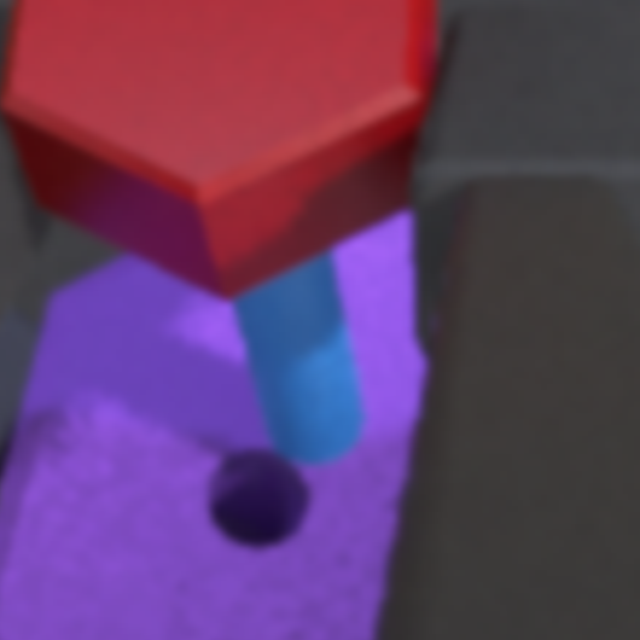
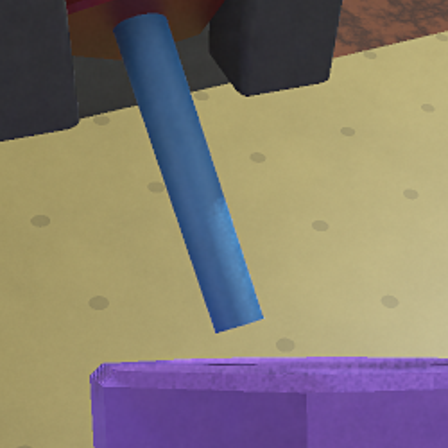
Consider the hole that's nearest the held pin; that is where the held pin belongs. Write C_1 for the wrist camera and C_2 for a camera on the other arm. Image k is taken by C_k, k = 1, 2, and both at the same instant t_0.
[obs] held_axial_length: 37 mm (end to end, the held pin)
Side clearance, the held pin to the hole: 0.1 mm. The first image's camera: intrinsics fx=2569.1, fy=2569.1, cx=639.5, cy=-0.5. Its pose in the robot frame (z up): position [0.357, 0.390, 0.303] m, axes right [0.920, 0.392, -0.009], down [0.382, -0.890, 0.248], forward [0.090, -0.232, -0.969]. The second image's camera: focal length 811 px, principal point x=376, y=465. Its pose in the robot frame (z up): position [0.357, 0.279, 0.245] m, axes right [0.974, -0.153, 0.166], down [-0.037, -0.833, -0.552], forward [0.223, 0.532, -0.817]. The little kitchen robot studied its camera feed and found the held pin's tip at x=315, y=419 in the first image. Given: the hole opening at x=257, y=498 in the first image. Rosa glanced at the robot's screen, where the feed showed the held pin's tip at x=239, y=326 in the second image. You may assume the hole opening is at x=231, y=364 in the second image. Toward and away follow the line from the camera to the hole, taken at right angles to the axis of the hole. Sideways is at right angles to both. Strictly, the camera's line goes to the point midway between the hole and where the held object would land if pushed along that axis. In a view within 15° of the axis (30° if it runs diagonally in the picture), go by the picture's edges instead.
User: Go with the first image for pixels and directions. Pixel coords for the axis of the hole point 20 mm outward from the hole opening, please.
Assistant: x=330, y=349
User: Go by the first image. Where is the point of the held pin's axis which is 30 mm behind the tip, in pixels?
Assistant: x=238, y=91
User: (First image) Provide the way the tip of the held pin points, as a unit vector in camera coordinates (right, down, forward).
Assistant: [0.00, 0.57, 0.82]
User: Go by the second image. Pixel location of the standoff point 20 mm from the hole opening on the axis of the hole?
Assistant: x=225, y=144
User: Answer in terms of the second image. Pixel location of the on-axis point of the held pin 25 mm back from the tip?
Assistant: x=152, y=63
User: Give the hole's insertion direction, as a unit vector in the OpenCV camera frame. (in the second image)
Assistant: [0.00, 0.99, 0.16]
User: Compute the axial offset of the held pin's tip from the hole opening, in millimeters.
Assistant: 3.7 mm
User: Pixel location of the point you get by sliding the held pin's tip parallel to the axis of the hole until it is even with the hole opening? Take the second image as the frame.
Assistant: x=240, y=363
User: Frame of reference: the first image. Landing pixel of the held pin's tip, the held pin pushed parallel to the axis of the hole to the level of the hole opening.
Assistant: x=302, y=444
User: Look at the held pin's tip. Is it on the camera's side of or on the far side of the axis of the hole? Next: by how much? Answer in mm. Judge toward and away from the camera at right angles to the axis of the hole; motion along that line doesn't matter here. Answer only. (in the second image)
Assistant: Far side, 3.6 mm
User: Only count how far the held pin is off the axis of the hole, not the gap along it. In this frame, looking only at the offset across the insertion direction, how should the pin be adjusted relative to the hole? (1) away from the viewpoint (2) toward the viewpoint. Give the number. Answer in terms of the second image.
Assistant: 2
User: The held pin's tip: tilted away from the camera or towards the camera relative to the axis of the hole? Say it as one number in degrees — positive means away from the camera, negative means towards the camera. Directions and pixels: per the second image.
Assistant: 1
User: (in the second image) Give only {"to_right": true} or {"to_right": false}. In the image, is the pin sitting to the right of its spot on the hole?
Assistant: {"to_right": true}
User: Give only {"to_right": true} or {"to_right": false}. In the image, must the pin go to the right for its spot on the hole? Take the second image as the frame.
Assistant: {"to_right": false}
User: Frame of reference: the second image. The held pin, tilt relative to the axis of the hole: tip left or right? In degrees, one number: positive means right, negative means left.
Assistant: 17
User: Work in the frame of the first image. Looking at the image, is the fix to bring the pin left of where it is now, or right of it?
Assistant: The fix is to bring it left.
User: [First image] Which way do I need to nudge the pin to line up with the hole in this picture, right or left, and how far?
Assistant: Left, 0.8 mm
